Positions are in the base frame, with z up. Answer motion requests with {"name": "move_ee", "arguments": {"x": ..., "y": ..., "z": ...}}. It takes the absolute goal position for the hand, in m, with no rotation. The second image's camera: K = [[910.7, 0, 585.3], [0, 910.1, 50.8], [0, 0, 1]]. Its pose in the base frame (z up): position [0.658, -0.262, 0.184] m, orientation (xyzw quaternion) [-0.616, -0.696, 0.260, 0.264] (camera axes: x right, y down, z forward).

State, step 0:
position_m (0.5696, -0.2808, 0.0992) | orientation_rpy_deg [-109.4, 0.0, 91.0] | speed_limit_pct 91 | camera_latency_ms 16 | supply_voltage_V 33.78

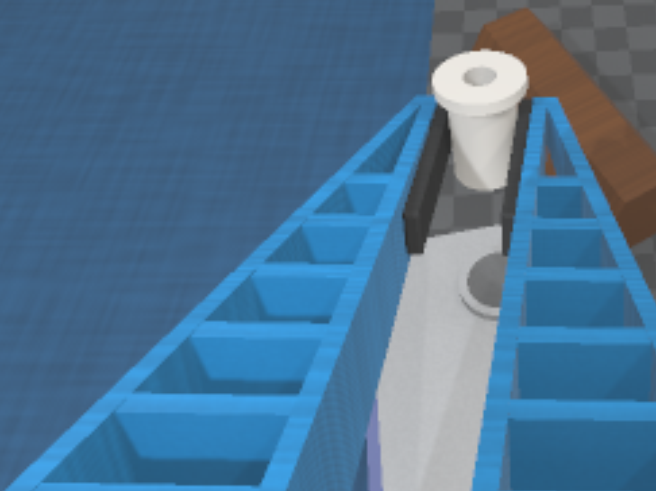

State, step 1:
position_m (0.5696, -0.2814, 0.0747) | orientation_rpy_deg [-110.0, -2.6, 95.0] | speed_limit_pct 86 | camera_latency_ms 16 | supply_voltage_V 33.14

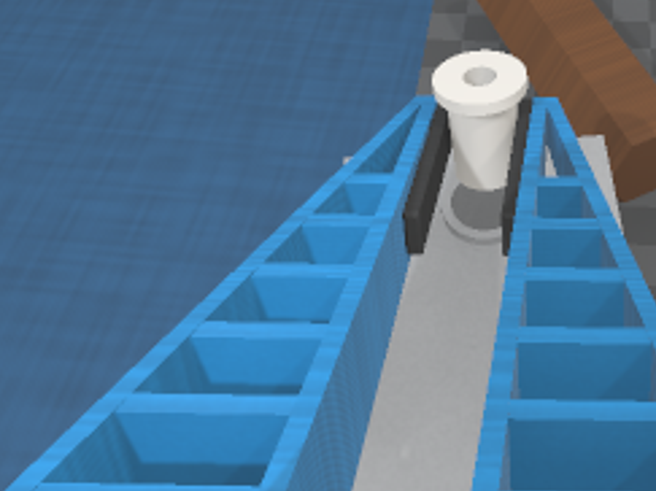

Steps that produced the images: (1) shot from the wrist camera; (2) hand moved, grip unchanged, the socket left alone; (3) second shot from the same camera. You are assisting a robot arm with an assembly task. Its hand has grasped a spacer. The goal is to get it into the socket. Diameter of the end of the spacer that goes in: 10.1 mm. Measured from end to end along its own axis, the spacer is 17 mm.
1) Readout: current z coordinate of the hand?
0.0747
